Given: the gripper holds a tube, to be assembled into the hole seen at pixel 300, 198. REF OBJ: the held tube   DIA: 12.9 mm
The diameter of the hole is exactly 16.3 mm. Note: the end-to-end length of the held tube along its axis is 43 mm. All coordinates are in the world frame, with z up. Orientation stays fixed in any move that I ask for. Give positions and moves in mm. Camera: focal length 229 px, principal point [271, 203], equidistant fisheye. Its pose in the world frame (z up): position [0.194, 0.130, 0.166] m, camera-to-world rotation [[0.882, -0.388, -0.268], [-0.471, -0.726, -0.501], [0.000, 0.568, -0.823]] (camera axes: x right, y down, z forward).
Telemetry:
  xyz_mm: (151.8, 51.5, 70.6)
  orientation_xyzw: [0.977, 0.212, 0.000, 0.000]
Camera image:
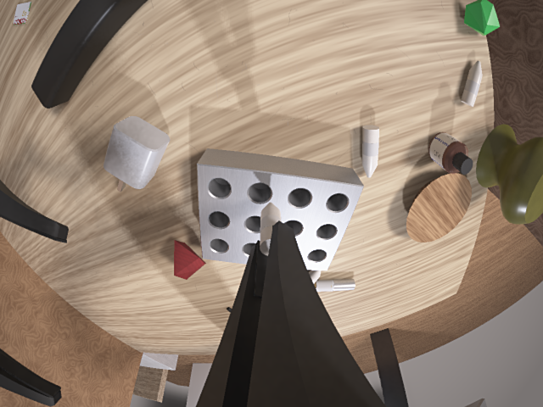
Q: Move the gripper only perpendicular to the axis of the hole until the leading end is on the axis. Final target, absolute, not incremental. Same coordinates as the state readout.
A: (170.4, 41.5, 70.6)

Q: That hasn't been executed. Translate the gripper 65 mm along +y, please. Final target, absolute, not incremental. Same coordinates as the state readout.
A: (151.8, 116.5, 70.6)

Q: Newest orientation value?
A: [0.977, 0.212, 0.000, 0.000]
